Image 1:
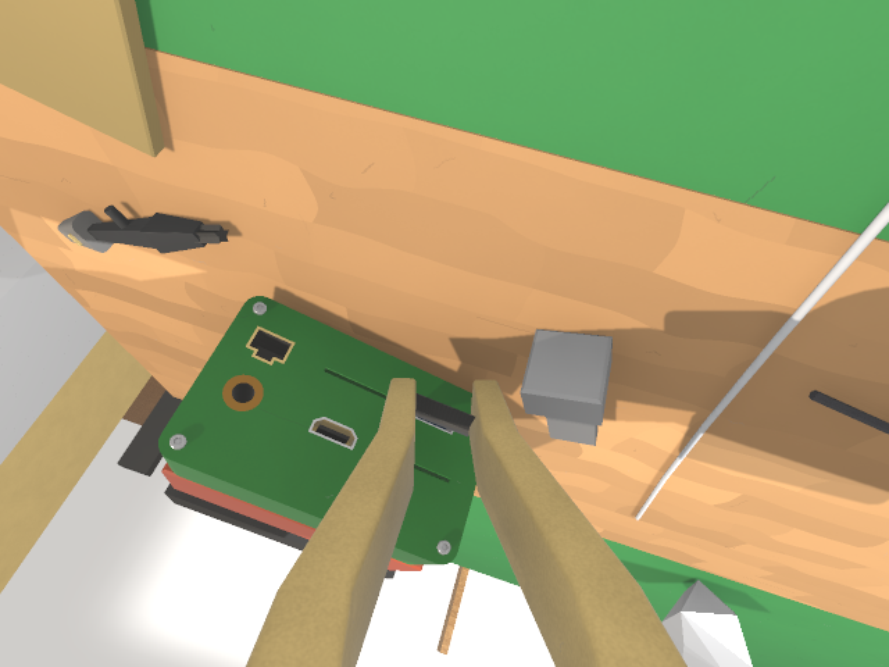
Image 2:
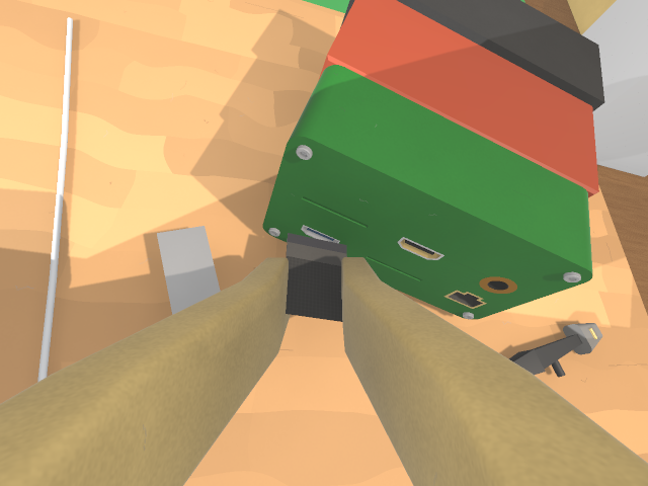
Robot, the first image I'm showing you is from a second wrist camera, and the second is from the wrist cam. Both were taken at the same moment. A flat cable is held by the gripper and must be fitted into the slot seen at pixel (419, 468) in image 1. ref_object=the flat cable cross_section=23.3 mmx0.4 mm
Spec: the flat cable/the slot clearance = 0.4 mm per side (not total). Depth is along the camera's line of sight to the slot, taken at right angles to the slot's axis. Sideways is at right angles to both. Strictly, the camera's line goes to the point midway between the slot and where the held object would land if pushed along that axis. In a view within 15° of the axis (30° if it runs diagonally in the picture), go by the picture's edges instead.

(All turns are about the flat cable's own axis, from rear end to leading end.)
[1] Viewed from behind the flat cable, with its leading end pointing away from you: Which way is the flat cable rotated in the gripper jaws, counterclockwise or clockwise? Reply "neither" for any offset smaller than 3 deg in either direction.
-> Clockwise
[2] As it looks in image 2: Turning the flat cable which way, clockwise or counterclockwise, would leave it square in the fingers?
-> Counterclockwise
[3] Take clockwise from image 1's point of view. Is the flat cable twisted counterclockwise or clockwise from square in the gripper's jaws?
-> Clockwise
